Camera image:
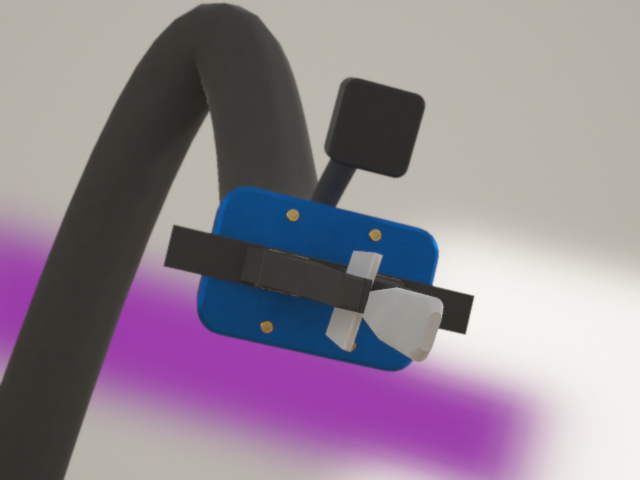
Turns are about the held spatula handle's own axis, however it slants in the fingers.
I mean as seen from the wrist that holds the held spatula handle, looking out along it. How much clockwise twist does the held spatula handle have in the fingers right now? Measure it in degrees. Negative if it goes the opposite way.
-5
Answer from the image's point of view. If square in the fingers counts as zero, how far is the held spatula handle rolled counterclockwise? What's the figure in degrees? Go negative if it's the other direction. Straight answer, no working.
-5
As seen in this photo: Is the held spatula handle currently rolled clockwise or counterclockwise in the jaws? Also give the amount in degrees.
Clockwise, 5°
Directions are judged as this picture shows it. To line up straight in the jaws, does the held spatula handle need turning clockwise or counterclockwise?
Counterclockwise
